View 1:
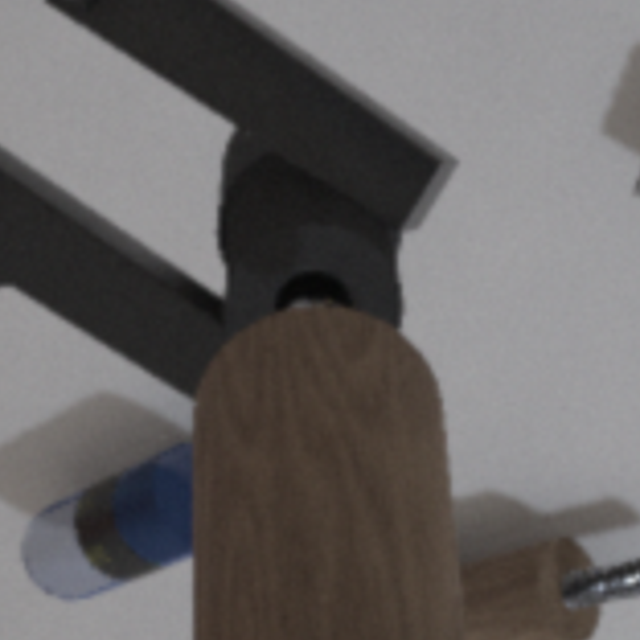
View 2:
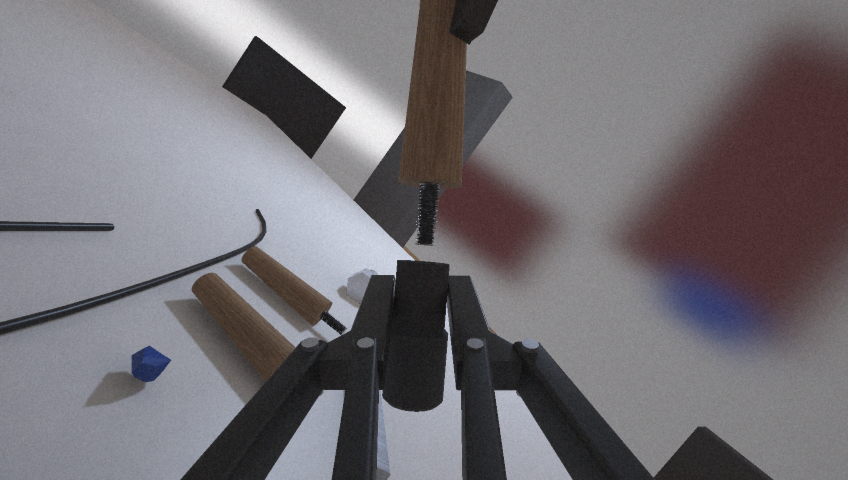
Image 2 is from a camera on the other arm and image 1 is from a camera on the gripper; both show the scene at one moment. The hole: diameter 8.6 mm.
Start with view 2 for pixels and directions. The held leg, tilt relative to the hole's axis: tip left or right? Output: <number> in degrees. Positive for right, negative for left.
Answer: 0
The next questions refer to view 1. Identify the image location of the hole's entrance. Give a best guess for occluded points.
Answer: (313, 309)
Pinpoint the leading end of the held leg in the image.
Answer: (314, 331)
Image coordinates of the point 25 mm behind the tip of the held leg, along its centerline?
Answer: (319, 432)
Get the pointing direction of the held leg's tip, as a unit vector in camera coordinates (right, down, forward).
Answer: [0.07, -0.22, 0.97]
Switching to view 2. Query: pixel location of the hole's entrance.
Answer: (423, 262)
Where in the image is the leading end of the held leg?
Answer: (424, 245)
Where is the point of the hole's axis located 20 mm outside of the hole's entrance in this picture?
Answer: (427, 208)
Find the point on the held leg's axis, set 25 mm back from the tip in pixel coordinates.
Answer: (430, 178)
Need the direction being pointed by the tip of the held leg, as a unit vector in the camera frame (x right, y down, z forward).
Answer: [-0.08, 1.00, -0.01]
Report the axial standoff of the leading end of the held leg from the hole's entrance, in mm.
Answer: 6.3
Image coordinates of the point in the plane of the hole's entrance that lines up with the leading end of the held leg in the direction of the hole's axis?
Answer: (423, 262)
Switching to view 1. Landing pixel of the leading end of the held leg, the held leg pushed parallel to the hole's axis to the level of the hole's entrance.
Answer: (313, 309)
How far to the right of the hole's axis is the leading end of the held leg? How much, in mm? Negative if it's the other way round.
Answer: -0.1
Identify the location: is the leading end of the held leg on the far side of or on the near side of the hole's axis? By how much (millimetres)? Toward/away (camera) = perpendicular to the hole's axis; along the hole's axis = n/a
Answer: 0.0 mm
